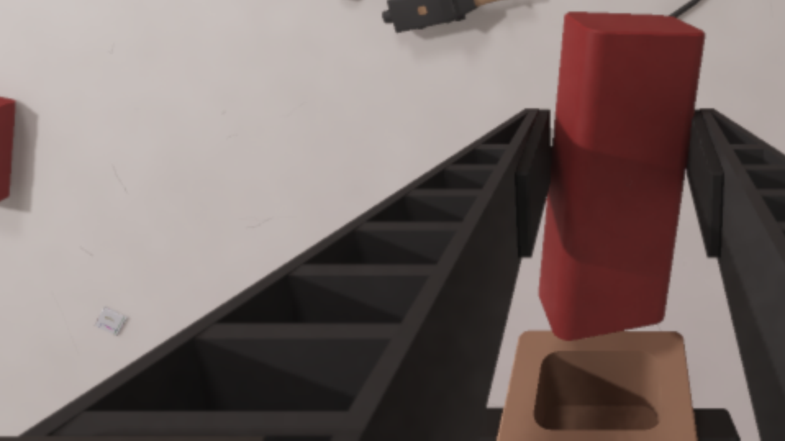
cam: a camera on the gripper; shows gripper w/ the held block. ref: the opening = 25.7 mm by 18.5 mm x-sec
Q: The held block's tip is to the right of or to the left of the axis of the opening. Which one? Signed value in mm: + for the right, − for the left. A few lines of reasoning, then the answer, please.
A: Tip at [600, 305], opening at [599, 387]
Gap along the axis ≈ 12.5 mm
Pushed straight in, it lands at [601, 351]
Its miss has a component of 2.2 px to the right
Scale that way ≈ 4.65 px/mm
Offset = 2.2 / 4.65 = 0.5 mm
Final answer: 0.5
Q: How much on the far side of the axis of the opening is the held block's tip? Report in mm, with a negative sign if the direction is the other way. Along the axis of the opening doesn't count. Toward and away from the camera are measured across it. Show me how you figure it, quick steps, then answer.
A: Tip at [600, 305], opening at [599, 387]
Gap along the axis ≈ 12.5 mm
Pushed straight in, it lands at [601, 351]
Its miss has a component of 36.4 px further from the camera
Scale that way ≈ 3.95 px/mm
Offset = 36.4 / 3.95 = 9.2 mm
Final answer: 9.2
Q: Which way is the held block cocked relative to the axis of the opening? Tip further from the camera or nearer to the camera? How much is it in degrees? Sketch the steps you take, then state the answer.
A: If it were straight, the held block would be seen about 48° from end-on
It's seen about 53° from end-on
Its tail end leans 53 - 48 = 5° further from the camera, so its tip points nearer to the camera
Final answer: Nearer, 5°
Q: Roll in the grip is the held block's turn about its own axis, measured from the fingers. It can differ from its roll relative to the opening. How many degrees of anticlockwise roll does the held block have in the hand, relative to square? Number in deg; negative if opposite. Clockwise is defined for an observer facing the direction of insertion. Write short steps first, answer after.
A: Across its tip, its midline runs from [546, 314] to [650, 296]
Square in the fingers, that would run from [545, 299] to [655, 310]
So it's rolled about 22° anticlockwise
Final answer: 22
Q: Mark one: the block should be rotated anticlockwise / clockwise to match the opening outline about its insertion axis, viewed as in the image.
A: clockwise
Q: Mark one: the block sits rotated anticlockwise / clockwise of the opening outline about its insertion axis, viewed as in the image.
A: anticlockwise
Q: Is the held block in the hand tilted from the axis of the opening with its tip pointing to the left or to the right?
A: Left
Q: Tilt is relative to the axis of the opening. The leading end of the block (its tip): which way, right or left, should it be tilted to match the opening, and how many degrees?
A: Right, 6°
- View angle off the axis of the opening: 41°
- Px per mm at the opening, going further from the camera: 4.2
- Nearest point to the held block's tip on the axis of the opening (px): [598, 339]
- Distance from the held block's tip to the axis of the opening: 9.2 mm
